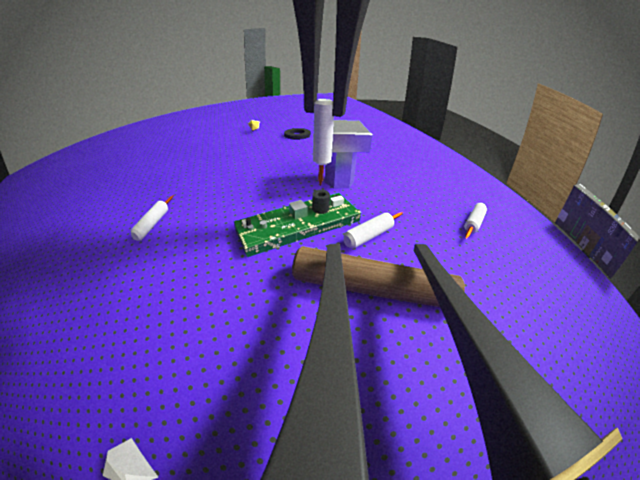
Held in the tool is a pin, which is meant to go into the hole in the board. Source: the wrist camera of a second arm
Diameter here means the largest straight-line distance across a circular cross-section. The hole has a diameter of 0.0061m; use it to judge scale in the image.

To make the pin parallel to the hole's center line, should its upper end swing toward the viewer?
Yes
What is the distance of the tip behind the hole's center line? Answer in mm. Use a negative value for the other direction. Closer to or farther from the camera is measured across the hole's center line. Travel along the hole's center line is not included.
-0.1
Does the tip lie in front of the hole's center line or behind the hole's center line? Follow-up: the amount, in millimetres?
In front, 0.1 mm
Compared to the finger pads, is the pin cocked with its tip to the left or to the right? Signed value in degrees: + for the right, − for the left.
0
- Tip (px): (320, 185)
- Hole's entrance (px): (321, 193)
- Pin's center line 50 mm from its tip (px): (323, 116)
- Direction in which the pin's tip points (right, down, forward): [-0.04, 0.78, 0.63]
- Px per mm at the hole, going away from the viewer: 0.7
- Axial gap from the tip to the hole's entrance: 6.6 mm
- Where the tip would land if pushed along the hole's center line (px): (320, 193)
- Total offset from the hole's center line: 0.8 mm
